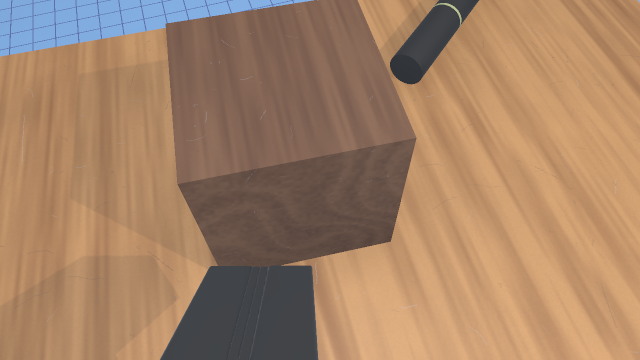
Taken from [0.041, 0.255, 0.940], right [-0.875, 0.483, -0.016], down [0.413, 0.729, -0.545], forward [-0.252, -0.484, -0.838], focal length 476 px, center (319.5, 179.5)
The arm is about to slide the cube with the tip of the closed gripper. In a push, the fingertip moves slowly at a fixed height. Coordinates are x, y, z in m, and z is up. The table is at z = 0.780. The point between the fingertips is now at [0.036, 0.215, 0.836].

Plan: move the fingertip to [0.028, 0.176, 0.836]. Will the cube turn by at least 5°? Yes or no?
Yes

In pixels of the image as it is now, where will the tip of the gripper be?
[229, 155]

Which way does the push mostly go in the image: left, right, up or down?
up
